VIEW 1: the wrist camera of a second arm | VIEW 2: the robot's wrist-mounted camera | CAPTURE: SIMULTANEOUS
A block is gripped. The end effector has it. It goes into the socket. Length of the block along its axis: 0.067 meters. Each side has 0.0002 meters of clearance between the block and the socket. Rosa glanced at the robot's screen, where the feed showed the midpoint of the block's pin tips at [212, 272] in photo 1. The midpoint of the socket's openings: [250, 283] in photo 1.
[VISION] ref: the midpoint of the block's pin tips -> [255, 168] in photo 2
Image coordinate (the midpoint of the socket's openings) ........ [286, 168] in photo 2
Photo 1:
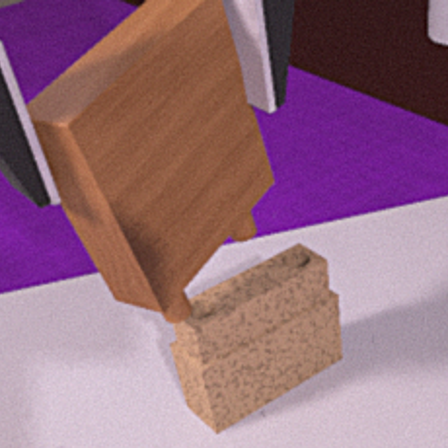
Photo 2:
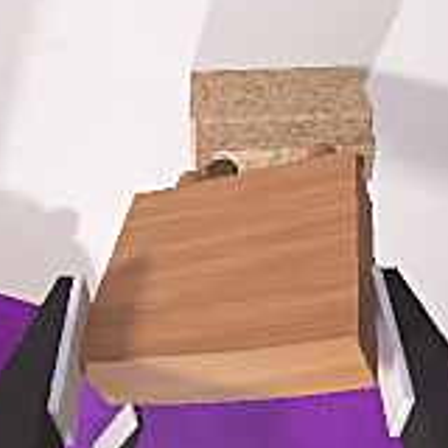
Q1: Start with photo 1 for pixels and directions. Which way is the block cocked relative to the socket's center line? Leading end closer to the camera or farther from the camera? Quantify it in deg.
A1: 5° farther

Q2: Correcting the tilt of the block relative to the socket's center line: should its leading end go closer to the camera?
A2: Yes

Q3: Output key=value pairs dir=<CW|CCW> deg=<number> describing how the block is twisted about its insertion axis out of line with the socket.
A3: dir=CCW deg=20

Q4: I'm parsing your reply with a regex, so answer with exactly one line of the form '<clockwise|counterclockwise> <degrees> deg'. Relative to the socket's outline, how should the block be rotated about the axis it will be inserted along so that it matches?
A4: clockwise 20 deg

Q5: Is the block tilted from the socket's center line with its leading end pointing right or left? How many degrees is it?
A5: 9° right

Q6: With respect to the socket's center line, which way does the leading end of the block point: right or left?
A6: Right

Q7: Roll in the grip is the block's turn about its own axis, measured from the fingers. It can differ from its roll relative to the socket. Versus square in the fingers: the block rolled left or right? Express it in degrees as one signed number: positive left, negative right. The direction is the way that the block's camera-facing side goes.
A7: -20
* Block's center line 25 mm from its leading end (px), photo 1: [183, 203]
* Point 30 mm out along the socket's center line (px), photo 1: [235, 193]
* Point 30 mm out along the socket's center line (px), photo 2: [299, 243]
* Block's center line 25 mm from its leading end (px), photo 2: [244, 232]
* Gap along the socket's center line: 5.9 mm
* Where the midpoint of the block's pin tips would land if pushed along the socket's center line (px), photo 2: [254, 155]
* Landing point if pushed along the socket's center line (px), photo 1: [216, 289]
